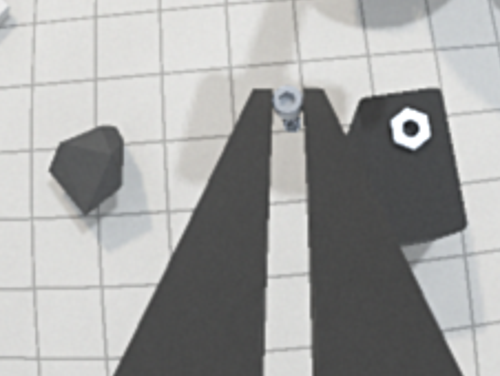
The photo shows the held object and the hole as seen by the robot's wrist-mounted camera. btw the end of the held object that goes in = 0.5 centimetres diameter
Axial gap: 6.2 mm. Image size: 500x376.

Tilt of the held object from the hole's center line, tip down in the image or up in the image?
Down
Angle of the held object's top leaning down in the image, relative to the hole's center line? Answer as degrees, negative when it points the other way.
-3.0
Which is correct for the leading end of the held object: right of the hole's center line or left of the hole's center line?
Left
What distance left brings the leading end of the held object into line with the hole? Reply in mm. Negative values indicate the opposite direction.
-34
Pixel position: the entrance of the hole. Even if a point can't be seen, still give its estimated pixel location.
(410, 128)
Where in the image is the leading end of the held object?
(292, 124)
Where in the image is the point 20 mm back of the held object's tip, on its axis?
(287, 101)
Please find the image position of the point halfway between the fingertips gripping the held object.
(288, 98)
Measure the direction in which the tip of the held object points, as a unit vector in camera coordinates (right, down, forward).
[0.08, 0.37, 0.93]
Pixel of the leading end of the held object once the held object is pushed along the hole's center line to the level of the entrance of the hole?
(292, 130)
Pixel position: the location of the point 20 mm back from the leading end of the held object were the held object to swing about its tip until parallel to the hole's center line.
(293, 105)
